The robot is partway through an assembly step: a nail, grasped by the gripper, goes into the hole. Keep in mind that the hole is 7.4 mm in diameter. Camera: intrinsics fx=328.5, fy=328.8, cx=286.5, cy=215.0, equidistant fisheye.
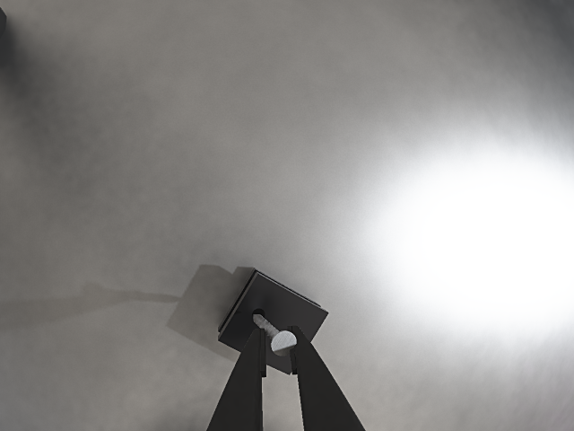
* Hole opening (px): (258, 314)
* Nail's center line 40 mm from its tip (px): (279, 339)
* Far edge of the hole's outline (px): (260, 320)
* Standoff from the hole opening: 4.8 mm
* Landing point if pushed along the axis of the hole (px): (253, 312)
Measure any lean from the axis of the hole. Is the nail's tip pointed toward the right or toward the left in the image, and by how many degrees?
Toward the left, 10°
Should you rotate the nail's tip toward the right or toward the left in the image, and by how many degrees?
Toward the right, 10°
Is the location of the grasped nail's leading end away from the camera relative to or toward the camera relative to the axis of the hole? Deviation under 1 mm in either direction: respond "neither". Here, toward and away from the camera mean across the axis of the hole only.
Toward
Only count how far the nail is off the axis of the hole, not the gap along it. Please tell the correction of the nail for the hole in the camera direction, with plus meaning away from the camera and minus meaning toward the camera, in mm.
+2.3 mm
